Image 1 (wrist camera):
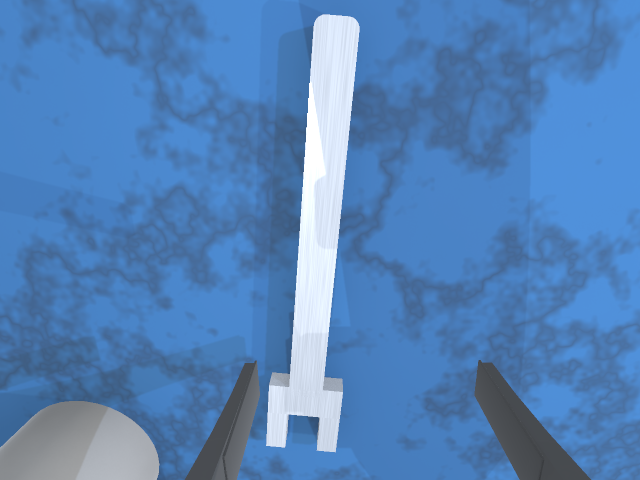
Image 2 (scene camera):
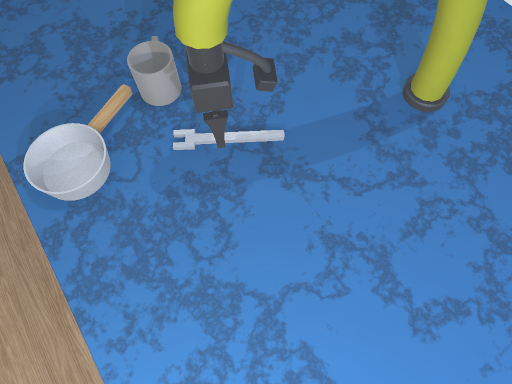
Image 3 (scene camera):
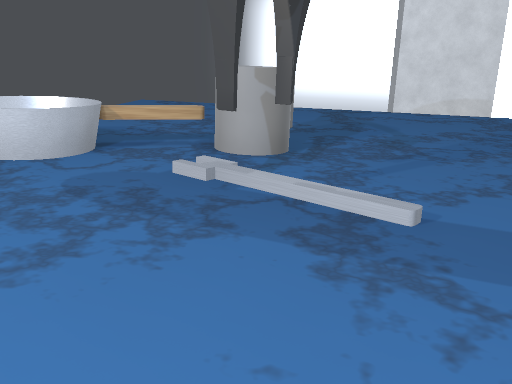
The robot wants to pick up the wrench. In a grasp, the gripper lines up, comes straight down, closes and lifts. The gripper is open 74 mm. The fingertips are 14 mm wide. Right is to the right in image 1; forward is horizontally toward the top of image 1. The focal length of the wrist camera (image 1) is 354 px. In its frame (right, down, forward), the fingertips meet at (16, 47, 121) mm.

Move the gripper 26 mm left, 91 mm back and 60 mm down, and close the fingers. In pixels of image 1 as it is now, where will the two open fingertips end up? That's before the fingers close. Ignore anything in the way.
(242, 439) and (370, 440)

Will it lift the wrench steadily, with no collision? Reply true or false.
false

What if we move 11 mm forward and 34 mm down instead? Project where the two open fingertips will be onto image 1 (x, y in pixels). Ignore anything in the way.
(273, 303) and (448, 302)

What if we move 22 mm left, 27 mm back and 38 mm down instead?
(231, 371) and (388, 371)

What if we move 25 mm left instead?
(186, 376) and (400, 376)

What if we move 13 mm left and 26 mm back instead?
(228, 436) and (431, 437)

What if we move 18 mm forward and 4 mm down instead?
(257, 326) and (479, 324)

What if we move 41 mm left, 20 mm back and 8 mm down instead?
(159, 404) and (350, 404)

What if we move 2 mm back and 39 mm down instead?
(275, 325) and (441, 323)
